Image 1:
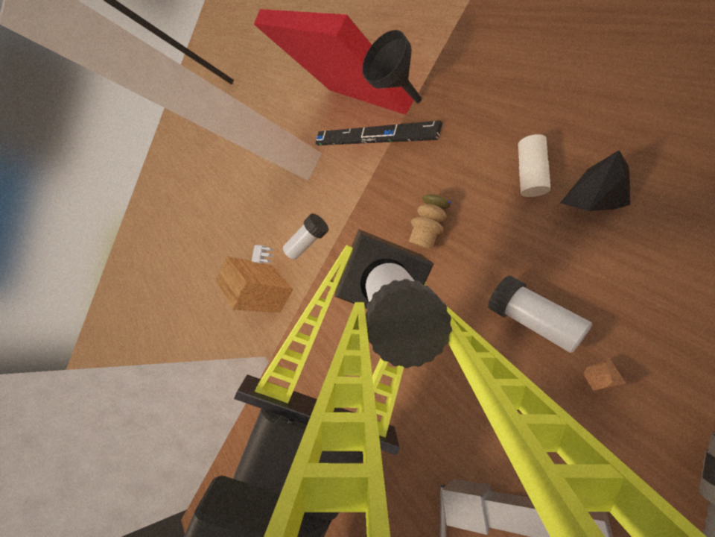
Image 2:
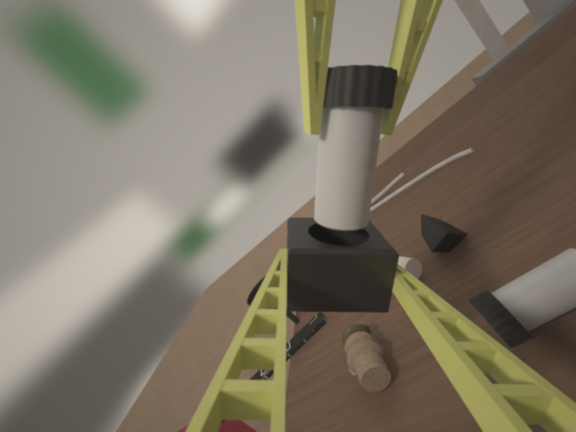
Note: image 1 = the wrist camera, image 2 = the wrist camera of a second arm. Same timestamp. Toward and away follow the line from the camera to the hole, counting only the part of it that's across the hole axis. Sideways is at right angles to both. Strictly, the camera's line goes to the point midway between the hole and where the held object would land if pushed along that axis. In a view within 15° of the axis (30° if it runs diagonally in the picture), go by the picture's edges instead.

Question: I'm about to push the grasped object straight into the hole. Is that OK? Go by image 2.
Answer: Yes. It's lined up and straight, so guide it straight in.
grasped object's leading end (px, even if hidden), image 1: (388, 285)
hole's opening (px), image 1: (385, 283)
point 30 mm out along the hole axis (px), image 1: (392, 299)
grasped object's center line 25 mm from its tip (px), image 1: (395, 298)
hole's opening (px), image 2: (338, 232)
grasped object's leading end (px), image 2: (340, 221)
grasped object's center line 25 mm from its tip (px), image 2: (345, 166)
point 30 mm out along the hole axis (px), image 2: (344, 167)
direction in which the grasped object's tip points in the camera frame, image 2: [-0.02, 0.94, 0.34]
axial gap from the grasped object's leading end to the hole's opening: 5 mm
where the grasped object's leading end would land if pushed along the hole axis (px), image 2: (339, 231)
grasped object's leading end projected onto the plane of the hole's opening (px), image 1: (387, 282)
